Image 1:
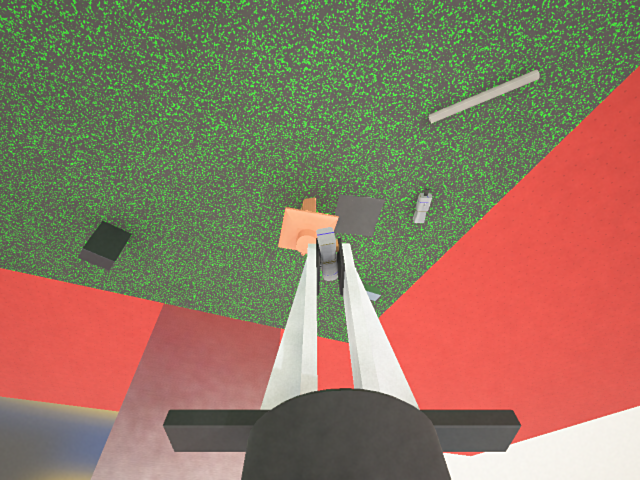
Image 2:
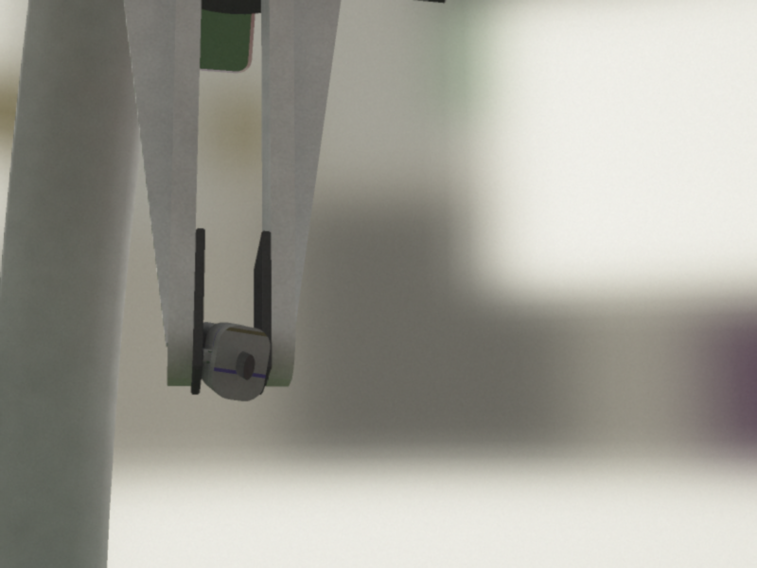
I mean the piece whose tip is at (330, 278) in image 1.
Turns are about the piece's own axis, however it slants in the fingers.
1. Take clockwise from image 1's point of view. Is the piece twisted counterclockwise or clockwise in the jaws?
Counterclockwise

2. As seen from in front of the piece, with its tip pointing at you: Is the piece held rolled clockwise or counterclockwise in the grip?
Clockwise

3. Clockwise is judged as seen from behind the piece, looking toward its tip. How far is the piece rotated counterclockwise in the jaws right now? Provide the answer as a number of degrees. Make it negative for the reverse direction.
8

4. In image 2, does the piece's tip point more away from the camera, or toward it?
Toward
